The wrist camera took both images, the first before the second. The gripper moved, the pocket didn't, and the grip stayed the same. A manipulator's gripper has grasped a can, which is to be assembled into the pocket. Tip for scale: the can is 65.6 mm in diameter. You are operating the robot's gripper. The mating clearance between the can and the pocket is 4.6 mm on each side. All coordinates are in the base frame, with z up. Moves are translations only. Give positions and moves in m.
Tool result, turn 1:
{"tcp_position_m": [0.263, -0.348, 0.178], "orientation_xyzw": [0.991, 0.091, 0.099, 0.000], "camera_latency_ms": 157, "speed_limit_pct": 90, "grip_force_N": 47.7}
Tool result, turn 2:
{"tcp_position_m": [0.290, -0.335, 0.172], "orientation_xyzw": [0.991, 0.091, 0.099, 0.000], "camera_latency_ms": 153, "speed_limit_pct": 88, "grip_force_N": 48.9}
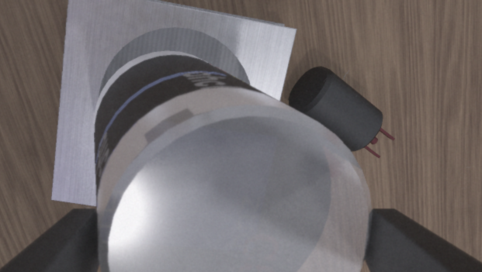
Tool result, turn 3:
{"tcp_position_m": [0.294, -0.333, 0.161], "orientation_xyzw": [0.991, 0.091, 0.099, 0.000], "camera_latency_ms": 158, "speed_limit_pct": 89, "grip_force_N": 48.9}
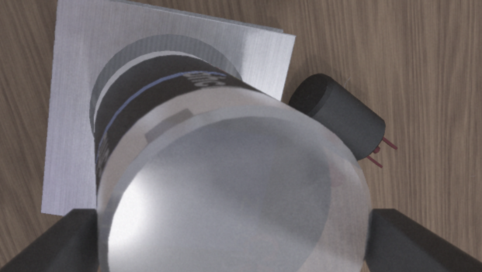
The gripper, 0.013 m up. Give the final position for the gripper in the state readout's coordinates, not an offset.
[0.294, -0.333, 0.174]
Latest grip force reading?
48.9 N
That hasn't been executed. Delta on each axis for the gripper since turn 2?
[0.004, 0.002, -0.011]
